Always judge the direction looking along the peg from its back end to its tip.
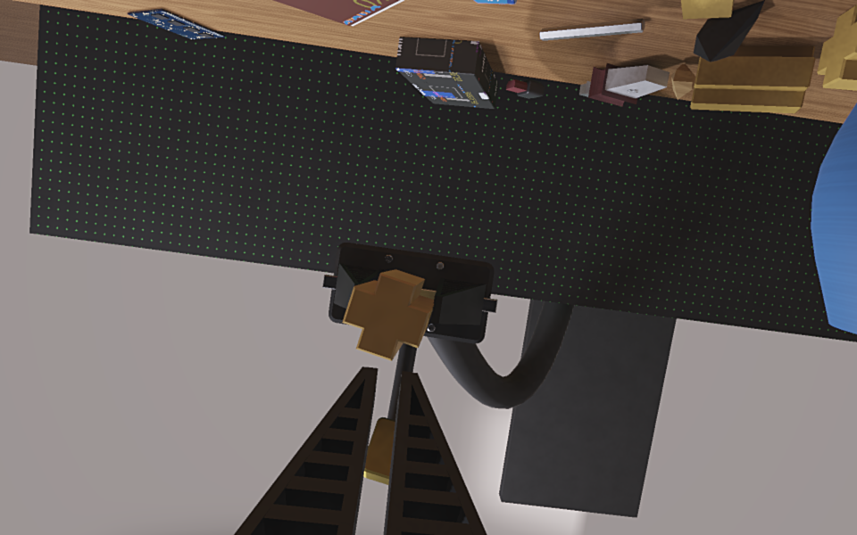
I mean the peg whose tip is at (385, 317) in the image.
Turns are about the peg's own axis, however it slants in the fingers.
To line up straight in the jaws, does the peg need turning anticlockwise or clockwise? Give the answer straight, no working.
Clockwise
